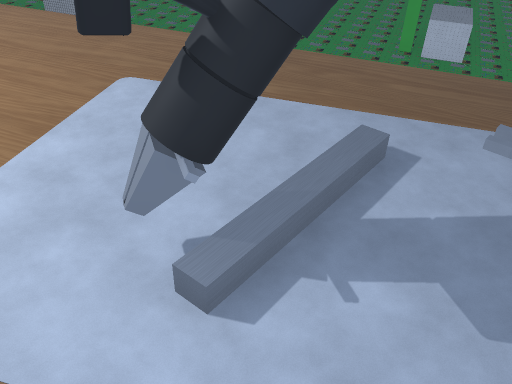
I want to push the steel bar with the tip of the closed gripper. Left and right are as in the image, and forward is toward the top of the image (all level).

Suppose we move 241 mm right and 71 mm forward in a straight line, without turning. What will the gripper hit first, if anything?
Nothing
